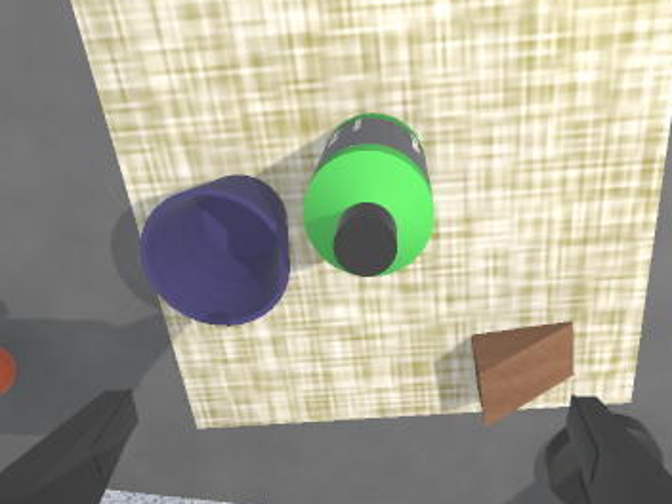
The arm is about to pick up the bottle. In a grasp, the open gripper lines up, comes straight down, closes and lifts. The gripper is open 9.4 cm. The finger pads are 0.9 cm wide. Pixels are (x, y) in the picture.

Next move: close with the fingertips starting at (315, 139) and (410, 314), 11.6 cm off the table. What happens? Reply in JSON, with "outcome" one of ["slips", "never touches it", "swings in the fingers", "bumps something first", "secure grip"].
{"outcome": "secure grip"}
